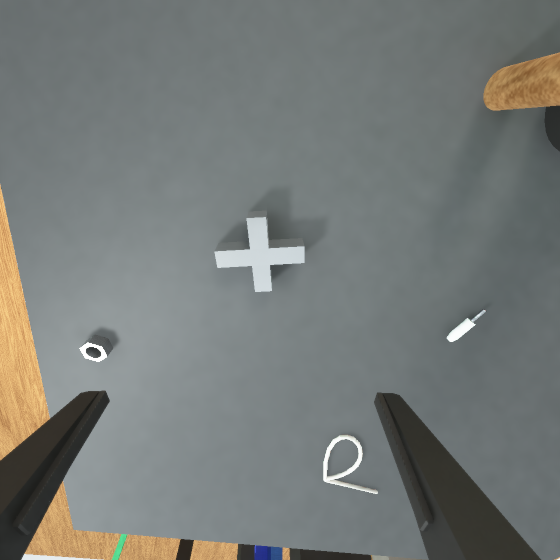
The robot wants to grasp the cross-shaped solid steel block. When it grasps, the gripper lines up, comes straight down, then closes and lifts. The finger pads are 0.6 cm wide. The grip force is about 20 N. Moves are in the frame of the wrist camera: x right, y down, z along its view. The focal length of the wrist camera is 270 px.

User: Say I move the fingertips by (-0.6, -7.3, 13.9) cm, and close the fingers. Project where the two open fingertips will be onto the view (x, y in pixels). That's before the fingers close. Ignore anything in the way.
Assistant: (198, 249) and (314, 252)

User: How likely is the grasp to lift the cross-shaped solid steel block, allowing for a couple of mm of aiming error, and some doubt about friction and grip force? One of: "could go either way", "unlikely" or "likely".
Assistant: likely

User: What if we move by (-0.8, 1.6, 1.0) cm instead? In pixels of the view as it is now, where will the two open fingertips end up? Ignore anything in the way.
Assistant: (103, 424) and (348, 424)

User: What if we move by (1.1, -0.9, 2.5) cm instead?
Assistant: (164, 354) and (379, 357)
